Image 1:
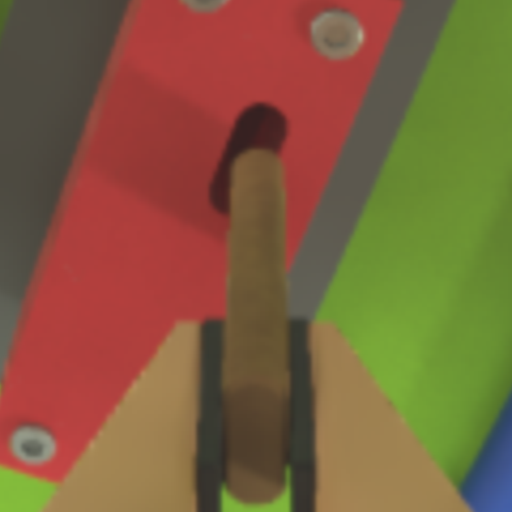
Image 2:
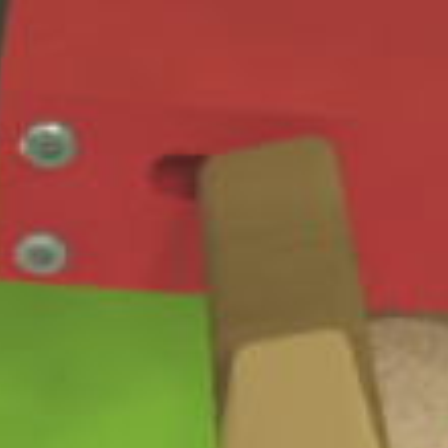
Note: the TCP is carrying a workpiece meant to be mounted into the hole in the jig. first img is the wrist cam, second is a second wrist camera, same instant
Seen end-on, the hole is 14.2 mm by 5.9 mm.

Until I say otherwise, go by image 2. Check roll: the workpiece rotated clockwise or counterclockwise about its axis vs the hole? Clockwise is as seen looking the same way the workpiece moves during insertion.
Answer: Counterclockwise
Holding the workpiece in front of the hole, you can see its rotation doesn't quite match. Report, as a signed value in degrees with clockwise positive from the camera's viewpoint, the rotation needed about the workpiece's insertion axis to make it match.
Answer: +20 degrees
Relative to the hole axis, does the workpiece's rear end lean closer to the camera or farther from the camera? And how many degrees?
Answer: 0°
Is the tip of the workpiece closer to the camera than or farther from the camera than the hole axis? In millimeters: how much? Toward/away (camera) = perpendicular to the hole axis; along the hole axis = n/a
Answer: 2 mm closer
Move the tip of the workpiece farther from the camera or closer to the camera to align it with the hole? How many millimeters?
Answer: 2 mm farther
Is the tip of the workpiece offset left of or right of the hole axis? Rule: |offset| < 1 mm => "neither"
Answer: Right
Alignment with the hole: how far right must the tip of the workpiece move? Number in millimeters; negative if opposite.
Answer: -5
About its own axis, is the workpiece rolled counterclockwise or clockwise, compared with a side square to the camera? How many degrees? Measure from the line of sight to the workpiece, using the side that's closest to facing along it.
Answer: 6° counterclockwise
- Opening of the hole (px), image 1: (247, 161)
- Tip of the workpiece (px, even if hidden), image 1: (258, 203)
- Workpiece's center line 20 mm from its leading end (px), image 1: (257, 297)
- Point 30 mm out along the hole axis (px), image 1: (247, 296)
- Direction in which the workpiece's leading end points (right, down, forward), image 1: [0.01, -0.33, 0.94]
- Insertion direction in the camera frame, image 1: [0.00, -0.31, 0.95]
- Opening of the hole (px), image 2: (218, 179)
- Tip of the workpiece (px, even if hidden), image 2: (265, 163)
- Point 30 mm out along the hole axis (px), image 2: (229, 408)
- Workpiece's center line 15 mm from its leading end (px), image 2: (279, 268)
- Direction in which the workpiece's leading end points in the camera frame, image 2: [-0.03, -0.62, 0.78]
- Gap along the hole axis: 0 mm
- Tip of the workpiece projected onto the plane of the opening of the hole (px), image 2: (265, 161)
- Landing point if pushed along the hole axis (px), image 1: (258, 202)
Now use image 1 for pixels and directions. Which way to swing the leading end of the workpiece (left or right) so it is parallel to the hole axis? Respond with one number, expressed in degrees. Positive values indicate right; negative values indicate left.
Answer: -1
